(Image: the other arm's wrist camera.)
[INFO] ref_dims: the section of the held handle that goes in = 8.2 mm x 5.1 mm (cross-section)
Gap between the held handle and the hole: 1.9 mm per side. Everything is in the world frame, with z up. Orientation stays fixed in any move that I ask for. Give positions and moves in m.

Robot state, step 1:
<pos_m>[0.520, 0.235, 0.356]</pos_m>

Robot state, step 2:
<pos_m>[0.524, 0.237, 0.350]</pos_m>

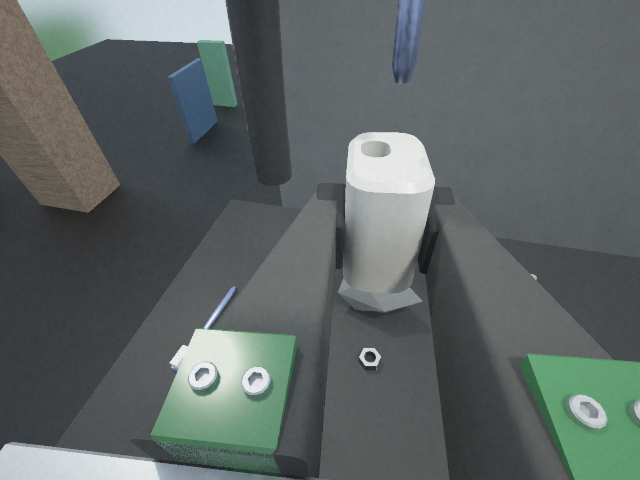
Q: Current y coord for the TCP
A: 0.237 m

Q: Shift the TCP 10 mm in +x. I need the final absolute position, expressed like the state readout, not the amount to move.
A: [0.534, 0.237, 0.350]

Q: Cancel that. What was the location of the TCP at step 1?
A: [0.520, 0.235, 0.356]
